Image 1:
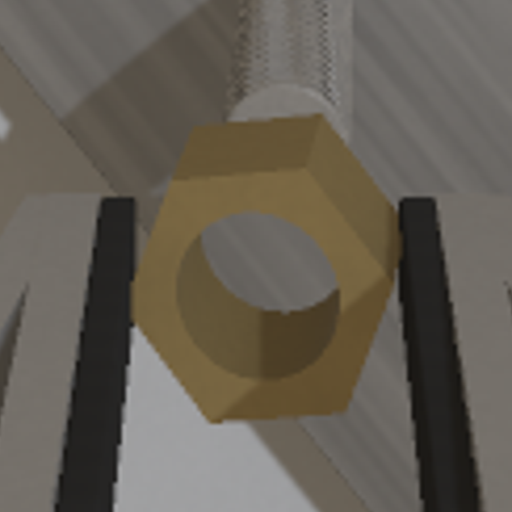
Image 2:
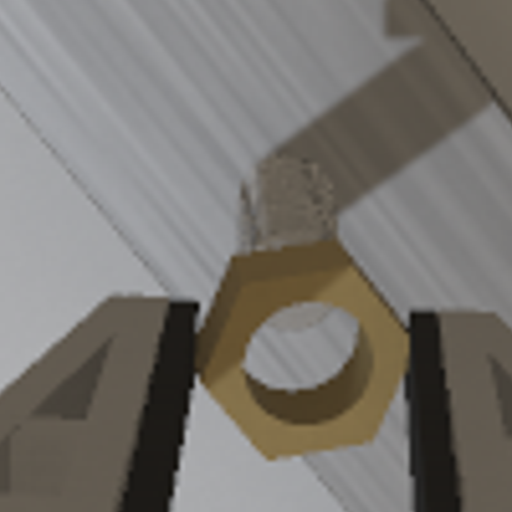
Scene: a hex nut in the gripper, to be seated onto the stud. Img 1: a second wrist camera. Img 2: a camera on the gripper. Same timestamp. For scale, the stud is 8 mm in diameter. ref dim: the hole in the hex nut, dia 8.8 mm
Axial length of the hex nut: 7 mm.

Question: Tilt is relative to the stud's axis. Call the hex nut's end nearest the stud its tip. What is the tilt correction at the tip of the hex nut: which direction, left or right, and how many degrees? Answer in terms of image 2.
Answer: Right, 6.4°
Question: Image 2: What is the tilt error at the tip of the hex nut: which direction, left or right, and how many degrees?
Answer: Left, 6.4°
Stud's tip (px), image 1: (284, 148)
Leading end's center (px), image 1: (277, 232)
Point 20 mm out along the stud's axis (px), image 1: (269, 328)
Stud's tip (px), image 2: (291, 282)
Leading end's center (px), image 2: (295, 331)
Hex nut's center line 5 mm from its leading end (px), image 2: (305, 355)
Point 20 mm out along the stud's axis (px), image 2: (299, 376)
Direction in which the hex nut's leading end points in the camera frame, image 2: [-0.22, -0.26, 0.94]
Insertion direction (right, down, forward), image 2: [-0.12, -0.26, 0.96]
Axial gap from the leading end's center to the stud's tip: 1.0 cm
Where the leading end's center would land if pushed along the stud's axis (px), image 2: (291, 284)
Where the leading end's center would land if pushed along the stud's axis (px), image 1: (284, 145)
